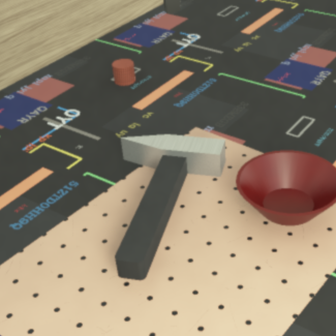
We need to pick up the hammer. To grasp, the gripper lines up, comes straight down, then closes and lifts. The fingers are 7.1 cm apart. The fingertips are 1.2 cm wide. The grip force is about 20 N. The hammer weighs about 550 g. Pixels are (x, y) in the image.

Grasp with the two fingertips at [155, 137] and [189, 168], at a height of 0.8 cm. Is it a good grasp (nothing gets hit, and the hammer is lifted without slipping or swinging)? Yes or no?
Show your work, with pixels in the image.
Way in: a finger hits the hammer at [193, 152].
Answer: No
